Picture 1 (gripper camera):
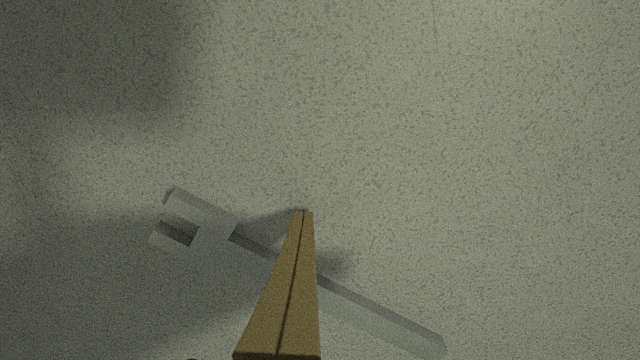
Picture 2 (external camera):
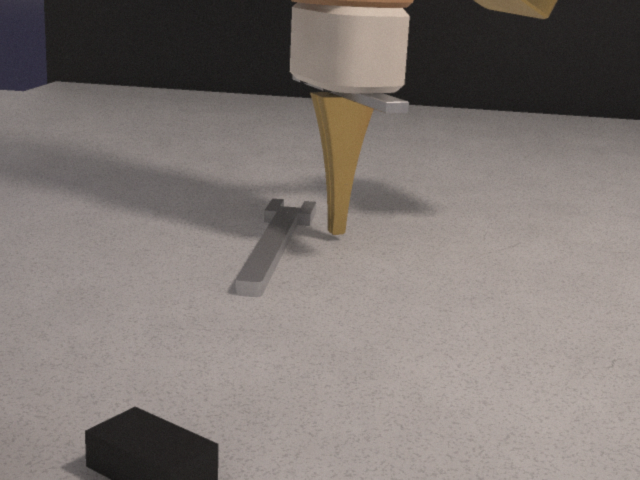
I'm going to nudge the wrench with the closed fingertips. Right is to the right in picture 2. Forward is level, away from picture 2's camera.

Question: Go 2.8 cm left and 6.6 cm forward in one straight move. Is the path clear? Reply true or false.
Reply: false
